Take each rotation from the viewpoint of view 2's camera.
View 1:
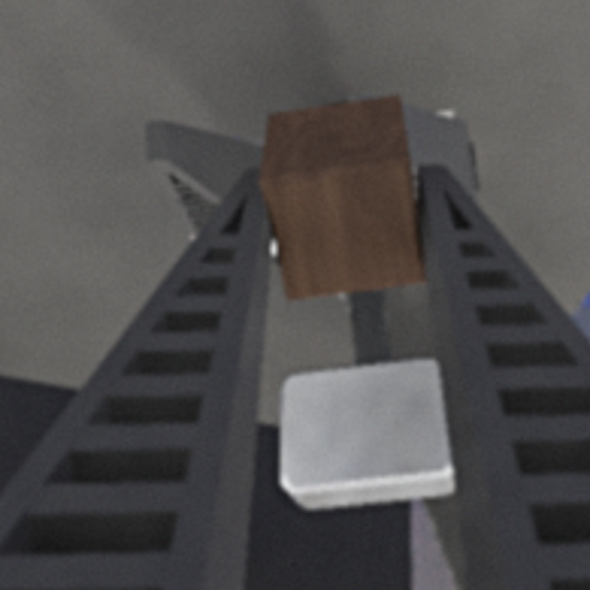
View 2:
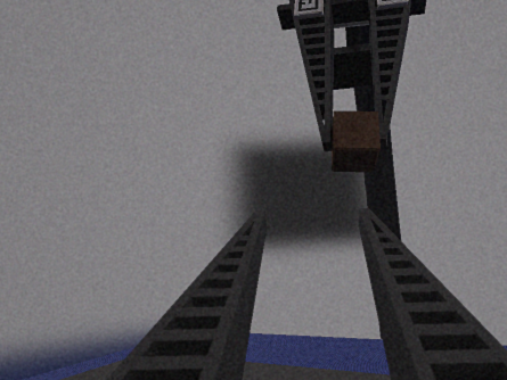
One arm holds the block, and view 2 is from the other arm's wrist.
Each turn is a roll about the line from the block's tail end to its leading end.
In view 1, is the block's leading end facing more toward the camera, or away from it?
Away

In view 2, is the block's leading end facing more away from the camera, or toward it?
Toward

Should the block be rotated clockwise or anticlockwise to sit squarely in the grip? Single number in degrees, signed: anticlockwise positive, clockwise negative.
7.8
